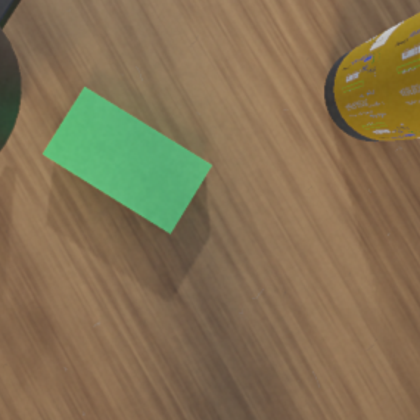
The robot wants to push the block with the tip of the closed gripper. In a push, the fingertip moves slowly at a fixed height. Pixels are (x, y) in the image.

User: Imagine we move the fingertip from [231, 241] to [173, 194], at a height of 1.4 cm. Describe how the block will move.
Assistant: It slides along with almost no turn.
